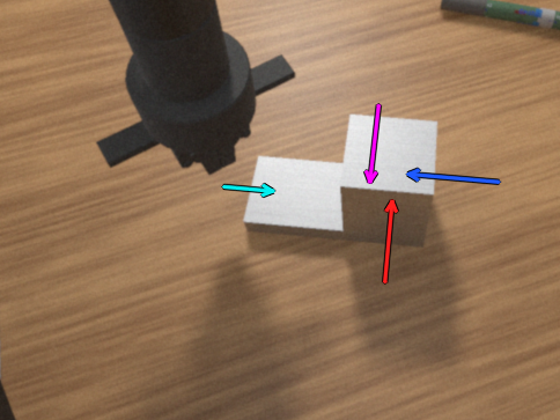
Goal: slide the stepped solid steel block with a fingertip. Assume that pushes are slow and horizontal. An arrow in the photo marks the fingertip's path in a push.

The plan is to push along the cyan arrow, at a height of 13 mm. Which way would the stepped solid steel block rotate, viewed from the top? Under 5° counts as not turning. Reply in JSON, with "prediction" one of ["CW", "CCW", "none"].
{"prediction": "none"}
